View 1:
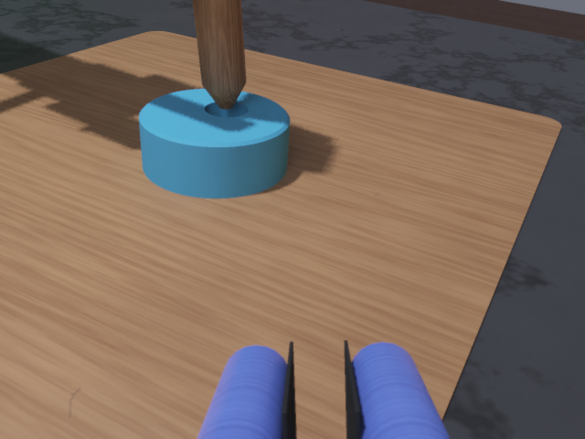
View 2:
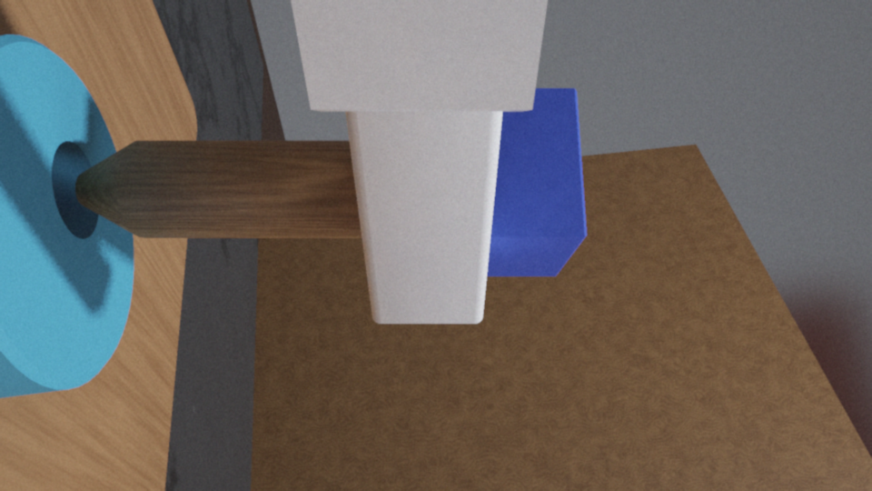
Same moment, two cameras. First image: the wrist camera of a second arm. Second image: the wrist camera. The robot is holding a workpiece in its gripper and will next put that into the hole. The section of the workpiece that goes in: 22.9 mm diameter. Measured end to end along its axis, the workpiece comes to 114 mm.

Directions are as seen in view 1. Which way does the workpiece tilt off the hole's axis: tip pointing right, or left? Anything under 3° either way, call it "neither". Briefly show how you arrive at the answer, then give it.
Tip at (226, 106)
50 mm back along its center line: (217, 11)
If it were straight, that would be at (227, 8)
The difference has a component of 9.2 px left
At about 2.1 px/mm, that's 9.2 / 2.1 = 4.4 mm
Its tail end leans asin(4.4 / 50) = 5° that way, so its tip points right
So: Right
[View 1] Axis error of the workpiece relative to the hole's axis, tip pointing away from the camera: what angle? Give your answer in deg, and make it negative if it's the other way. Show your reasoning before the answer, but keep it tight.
If it were straight, the workpiece would be seen about 69° from end-on
It's seen about 63° from end-on
Its tail end leans 69 - 63 = 6° towards the camera, so its tip points away from the camera
So: +6
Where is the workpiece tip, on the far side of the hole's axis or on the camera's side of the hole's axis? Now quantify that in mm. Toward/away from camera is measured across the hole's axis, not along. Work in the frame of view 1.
0.0 mm
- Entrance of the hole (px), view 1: (226, 109)
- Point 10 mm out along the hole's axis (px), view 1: (226, 90)
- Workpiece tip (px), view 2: (84, 189)
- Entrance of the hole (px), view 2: (77, 190)
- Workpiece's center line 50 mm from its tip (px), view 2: (296, 189)
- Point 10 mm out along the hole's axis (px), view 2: (121, 185)
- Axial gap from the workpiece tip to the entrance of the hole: 1.7 mm
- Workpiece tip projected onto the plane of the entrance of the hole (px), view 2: (77, 190)
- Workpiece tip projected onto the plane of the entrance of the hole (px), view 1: (226, 109)
